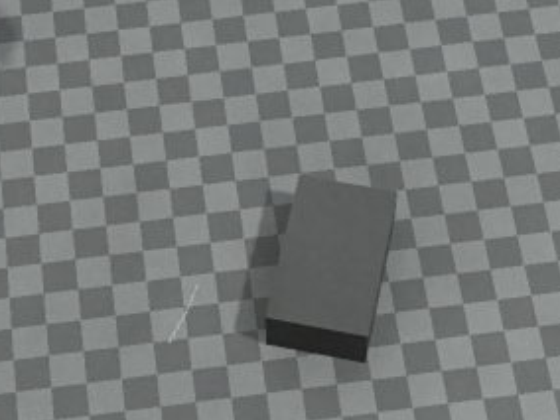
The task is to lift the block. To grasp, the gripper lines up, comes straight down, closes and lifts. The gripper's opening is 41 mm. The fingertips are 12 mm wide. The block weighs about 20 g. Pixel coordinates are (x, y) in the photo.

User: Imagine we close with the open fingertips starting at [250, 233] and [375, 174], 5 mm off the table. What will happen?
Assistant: It slips out as the fingers close.
